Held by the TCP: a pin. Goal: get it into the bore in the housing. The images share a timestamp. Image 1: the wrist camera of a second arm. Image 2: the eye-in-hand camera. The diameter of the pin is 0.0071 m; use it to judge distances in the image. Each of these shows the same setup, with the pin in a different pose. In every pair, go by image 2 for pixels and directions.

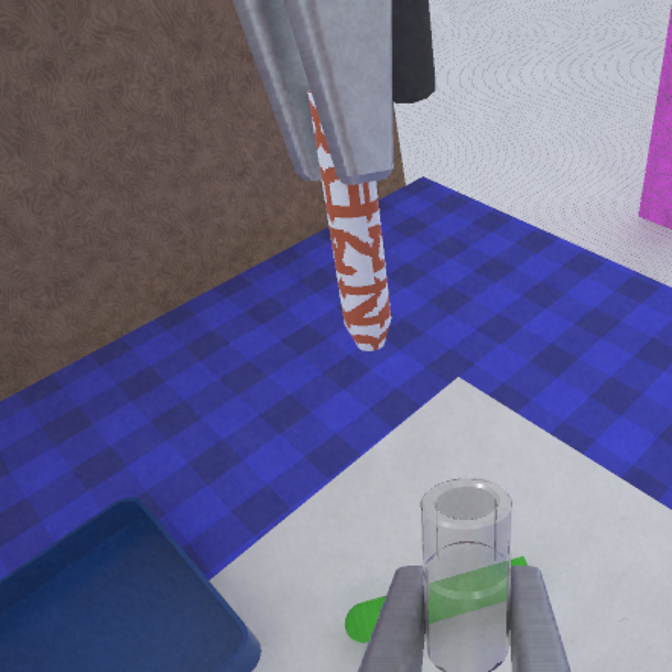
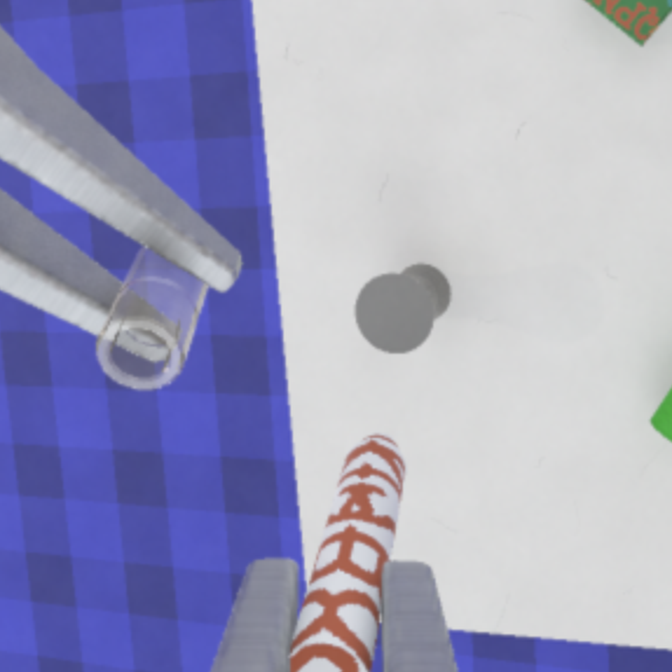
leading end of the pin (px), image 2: [379, 447]
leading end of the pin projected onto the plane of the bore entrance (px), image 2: [379, 390]

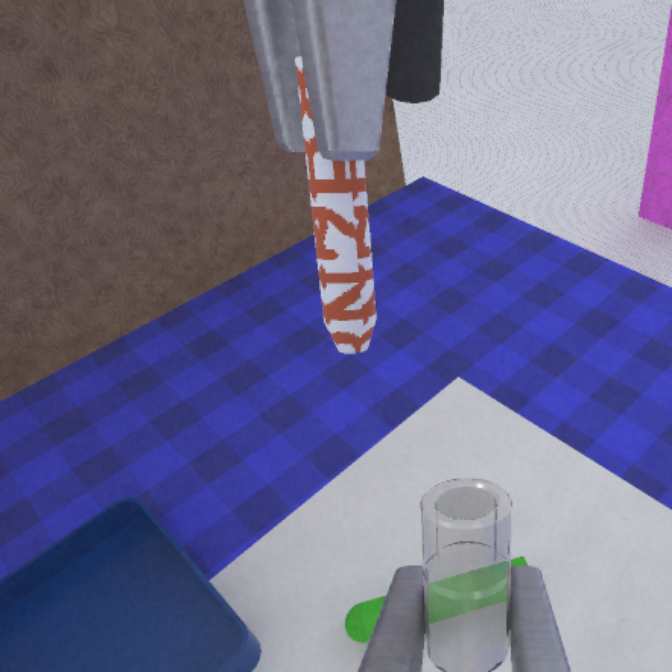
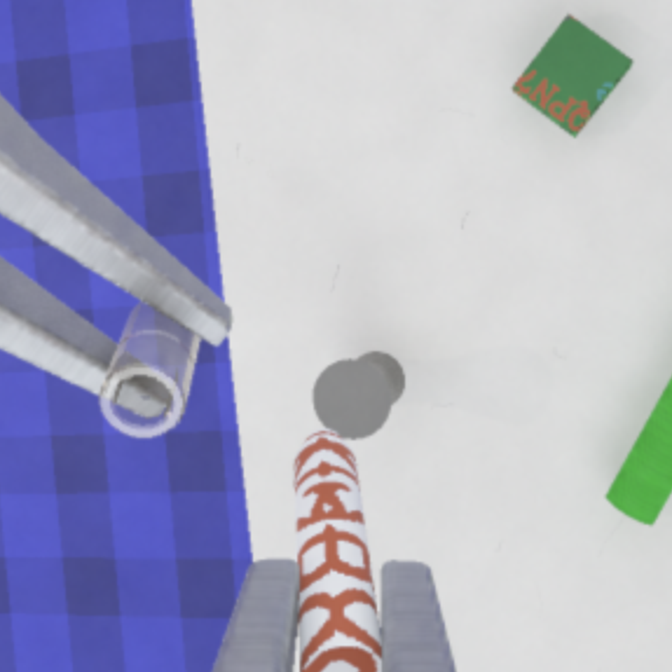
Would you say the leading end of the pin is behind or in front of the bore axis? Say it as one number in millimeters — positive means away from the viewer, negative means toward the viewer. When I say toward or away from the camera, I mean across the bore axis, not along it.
-5
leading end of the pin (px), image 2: [323, 443]
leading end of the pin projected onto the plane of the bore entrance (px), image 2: [320, 386]

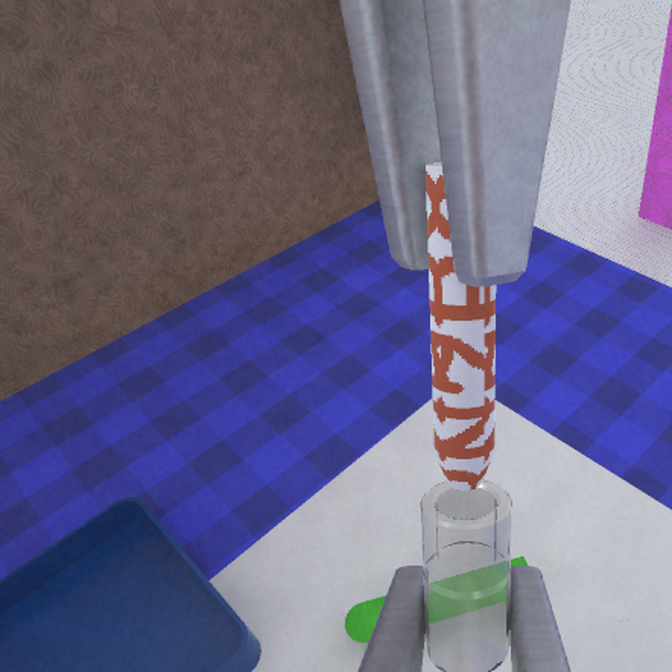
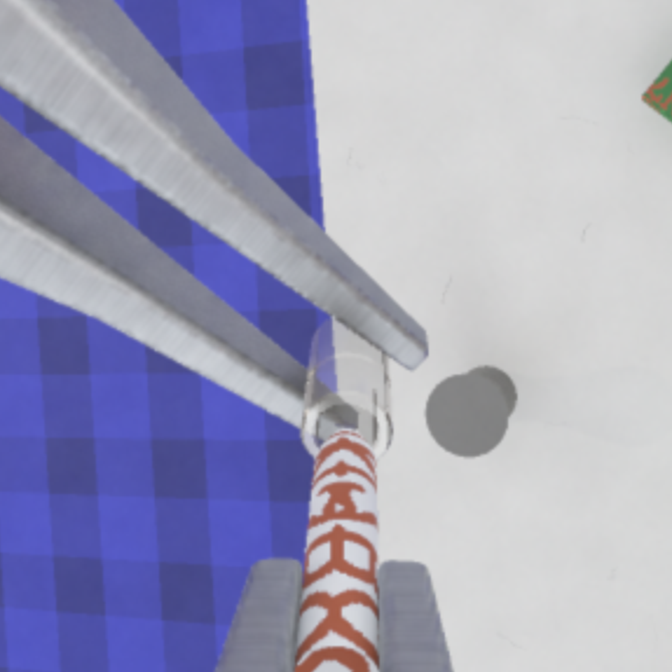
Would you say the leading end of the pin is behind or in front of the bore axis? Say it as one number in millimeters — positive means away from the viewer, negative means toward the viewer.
0
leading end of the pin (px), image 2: [346, 443]
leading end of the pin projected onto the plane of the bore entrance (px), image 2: [347, 432]

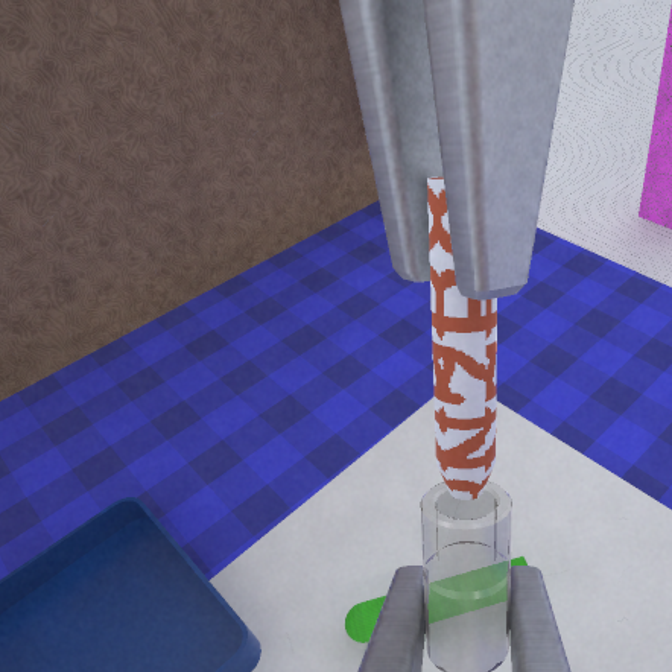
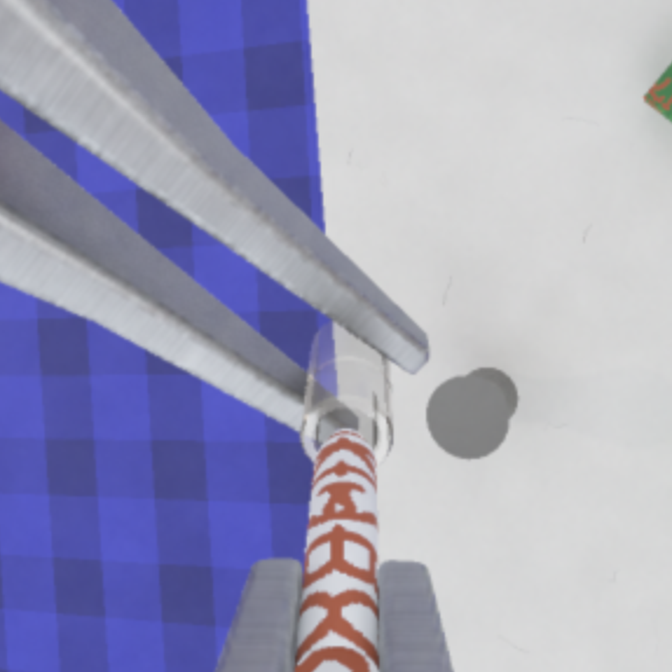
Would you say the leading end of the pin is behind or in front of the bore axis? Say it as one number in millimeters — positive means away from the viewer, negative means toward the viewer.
0
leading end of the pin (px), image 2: [346, 443]
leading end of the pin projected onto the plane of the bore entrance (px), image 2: [346, 437]

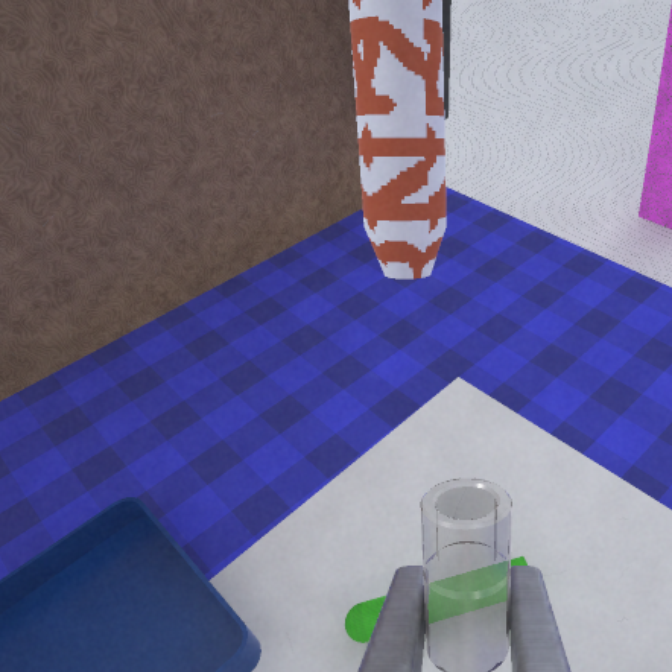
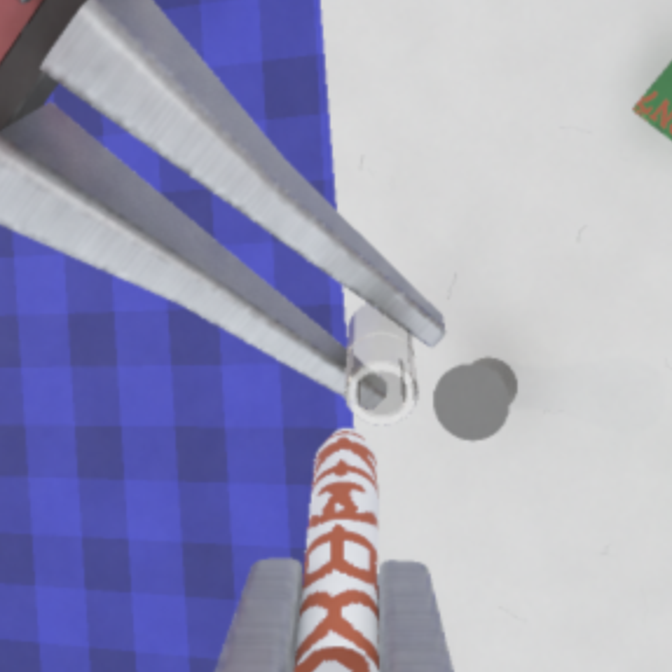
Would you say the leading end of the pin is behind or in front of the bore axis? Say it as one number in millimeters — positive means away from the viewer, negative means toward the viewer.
-10
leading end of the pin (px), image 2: [347, 443]
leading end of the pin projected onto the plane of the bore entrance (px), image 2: [351, 335]
